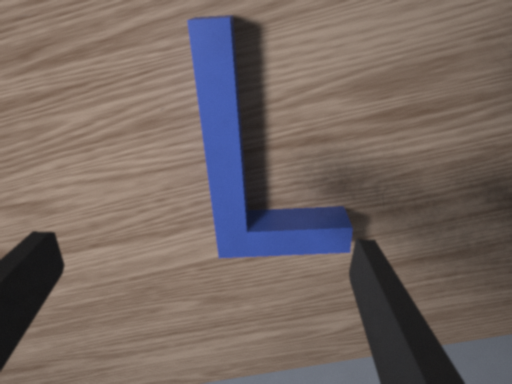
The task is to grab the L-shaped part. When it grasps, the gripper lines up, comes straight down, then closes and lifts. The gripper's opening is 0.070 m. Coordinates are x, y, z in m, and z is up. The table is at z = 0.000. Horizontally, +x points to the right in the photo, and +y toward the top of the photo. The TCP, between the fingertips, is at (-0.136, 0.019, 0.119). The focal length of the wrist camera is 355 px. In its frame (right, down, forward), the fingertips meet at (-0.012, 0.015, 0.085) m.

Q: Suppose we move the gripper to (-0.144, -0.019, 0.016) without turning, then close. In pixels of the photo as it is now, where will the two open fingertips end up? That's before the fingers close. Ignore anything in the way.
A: (156, 186) and (285, 189)

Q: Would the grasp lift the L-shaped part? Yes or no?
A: Yes
